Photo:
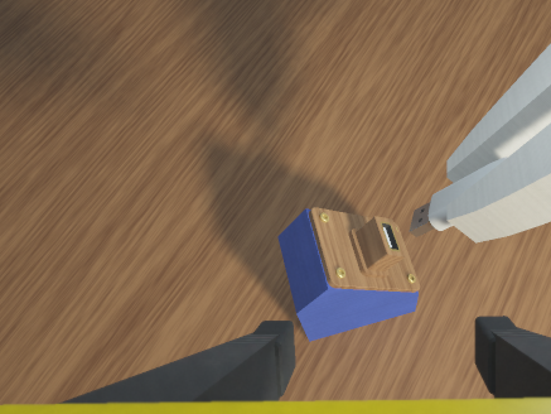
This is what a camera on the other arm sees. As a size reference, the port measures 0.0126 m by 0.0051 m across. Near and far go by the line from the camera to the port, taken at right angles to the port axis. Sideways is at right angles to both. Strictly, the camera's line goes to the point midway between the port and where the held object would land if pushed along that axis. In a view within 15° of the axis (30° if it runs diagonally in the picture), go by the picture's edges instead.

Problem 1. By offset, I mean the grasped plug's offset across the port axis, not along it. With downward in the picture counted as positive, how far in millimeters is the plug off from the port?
+2.2 mm

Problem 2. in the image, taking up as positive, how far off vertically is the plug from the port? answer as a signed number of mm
-2.2 mm

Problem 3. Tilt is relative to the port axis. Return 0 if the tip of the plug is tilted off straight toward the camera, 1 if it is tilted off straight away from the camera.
1

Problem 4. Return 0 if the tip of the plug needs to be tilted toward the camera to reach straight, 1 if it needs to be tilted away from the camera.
0

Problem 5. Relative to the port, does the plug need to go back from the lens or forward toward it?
Forward toward the lens, 3.8 mm.

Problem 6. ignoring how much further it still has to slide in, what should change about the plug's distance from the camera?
make it closer

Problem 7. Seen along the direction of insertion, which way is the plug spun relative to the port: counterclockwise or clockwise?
It's spun clockwise.

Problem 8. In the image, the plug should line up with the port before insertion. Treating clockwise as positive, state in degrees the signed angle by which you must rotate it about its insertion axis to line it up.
-30°

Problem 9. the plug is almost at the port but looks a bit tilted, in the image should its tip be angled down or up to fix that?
its tip should be angled down.
